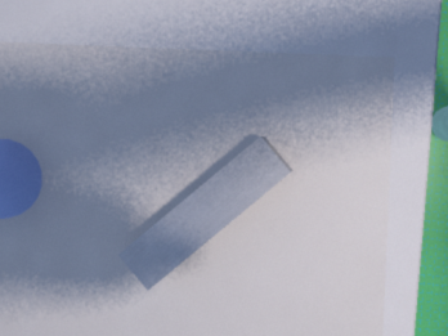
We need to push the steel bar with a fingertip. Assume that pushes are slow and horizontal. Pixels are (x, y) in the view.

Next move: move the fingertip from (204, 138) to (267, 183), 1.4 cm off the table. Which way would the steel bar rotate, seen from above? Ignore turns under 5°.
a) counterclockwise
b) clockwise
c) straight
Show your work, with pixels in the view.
In the view, it goes mostly right.
The center of mass is at (208, 211).
The push's line passes above the center of mass.
Pushing right, above the center of mass, turns it clockwise.
Answer: b
